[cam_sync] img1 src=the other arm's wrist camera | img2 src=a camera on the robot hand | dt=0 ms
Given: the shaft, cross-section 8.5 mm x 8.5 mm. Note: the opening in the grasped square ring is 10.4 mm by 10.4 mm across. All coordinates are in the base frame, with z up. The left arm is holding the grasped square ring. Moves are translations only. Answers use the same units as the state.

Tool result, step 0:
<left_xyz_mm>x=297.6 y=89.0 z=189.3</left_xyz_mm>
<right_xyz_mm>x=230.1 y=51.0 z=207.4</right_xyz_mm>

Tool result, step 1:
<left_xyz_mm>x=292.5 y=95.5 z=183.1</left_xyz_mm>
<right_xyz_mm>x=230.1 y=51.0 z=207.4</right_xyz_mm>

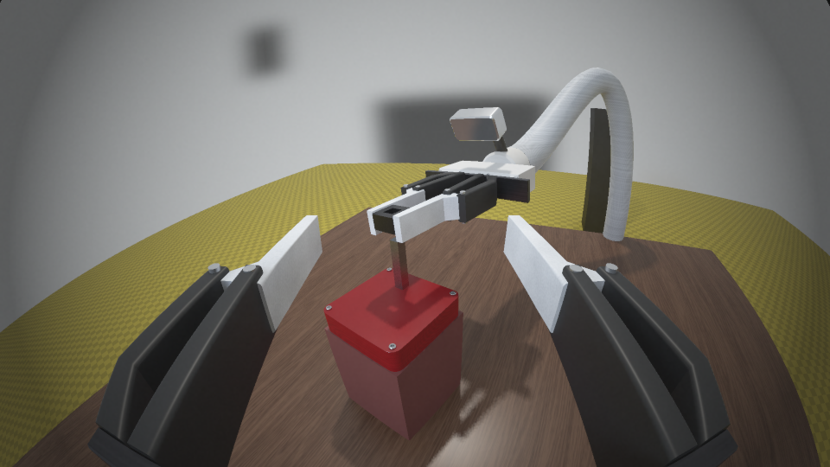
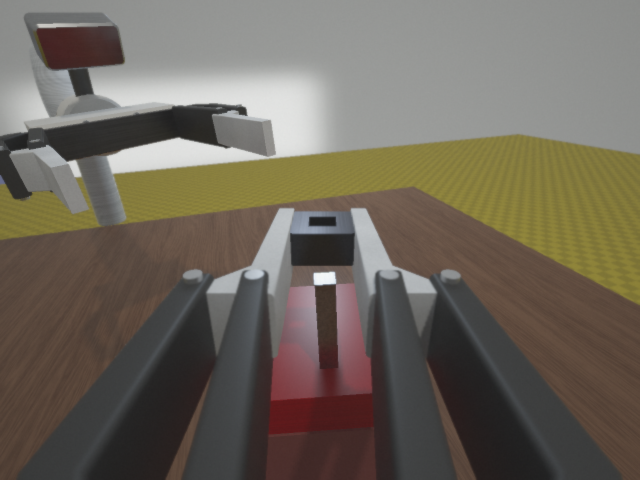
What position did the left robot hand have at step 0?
x=297.6 y=89.0 z=189.3

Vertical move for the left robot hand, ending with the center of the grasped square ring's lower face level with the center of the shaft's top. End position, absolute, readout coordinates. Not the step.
x=292.5 y=95.5 z=172.0
